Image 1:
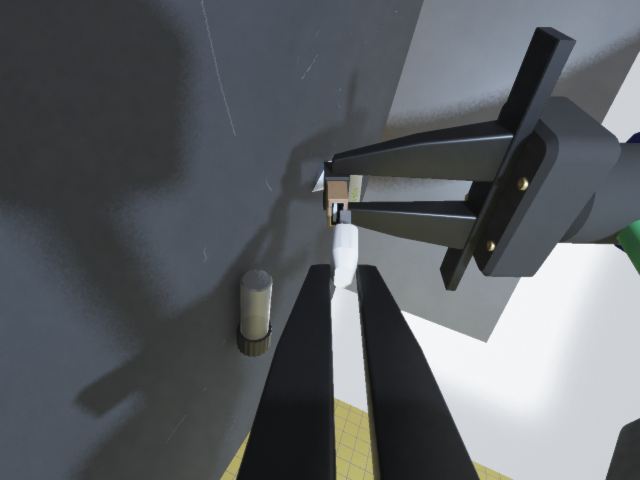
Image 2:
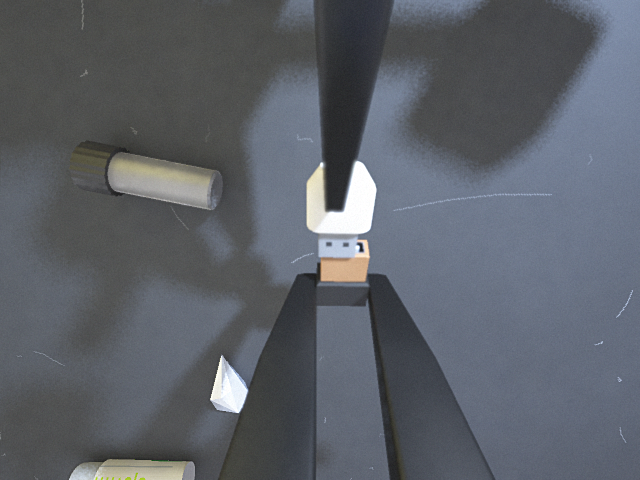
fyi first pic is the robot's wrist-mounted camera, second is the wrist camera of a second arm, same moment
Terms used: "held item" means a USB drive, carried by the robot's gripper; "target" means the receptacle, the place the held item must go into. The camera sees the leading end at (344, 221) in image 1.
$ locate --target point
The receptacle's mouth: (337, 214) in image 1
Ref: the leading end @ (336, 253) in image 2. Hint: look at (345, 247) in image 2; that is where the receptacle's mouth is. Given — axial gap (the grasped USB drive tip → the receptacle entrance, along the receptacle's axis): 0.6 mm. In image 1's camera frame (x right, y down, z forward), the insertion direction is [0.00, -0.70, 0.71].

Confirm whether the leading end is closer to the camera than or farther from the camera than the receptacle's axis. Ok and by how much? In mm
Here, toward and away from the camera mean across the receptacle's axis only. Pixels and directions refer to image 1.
3.5 mm farther
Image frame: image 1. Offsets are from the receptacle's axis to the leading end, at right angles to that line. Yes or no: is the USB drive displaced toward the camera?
No
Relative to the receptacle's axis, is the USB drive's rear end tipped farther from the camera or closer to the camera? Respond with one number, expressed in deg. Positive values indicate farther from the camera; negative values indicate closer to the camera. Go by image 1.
-1
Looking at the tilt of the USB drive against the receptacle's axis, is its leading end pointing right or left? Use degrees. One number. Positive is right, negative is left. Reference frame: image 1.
4
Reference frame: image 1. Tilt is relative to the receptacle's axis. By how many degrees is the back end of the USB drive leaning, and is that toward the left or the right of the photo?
4°, toward the left.
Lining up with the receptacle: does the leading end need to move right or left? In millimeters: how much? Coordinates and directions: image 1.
3.0 mm left
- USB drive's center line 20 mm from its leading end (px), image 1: (343, 255)
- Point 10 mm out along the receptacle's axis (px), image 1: (338, 230)
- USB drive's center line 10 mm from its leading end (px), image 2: (337, 229)
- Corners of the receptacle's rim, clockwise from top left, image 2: (326, 241), (362, 242), (364, 252), (326, 252)
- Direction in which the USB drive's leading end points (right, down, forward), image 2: [-0.02, 0.77, 0.64]
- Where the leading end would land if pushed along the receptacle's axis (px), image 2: (336, 254)
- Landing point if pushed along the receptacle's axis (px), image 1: (344, 220)
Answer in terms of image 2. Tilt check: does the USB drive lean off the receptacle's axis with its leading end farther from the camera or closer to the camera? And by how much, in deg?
4 deg closer
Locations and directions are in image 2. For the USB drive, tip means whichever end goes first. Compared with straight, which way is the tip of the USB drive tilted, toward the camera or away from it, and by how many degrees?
Toward the camera, 4°
